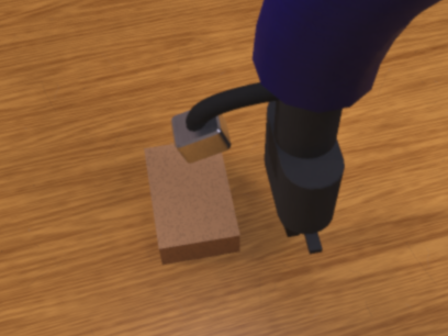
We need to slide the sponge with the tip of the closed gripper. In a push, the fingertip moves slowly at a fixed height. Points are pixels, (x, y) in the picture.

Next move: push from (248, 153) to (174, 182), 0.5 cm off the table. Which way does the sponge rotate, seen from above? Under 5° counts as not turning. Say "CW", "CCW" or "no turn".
CCW

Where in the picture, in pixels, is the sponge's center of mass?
(191, 199)

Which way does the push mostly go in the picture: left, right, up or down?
left
